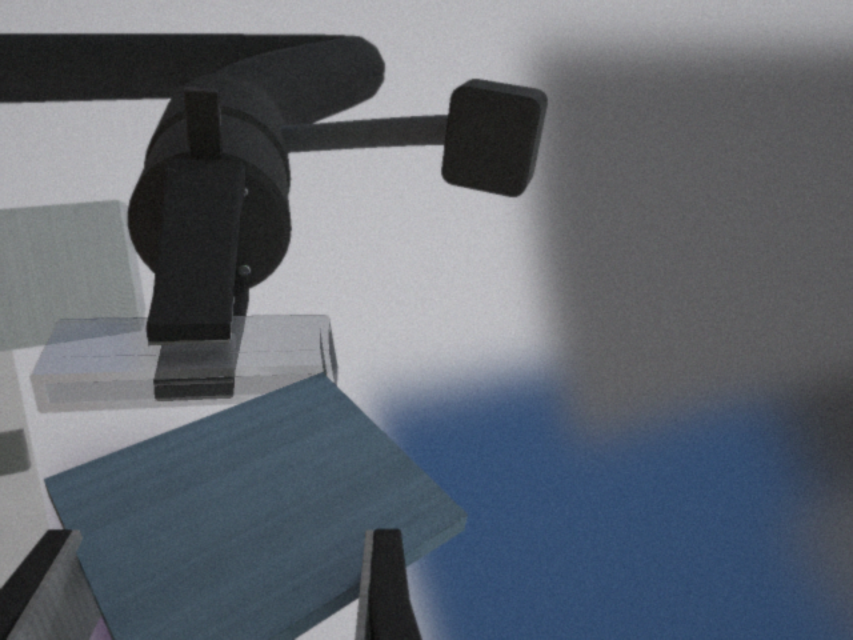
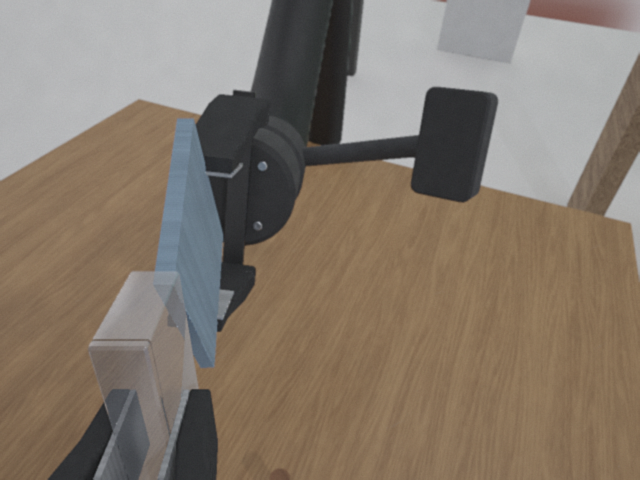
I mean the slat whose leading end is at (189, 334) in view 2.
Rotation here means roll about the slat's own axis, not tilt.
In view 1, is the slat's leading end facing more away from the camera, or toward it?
away

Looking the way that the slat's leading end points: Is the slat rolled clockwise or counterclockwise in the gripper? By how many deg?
9.2° clockwise

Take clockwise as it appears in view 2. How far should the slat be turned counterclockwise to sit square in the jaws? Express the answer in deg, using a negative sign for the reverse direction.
-9.2

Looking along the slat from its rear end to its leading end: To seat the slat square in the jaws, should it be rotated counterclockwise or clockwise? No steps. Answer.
counterclockwise
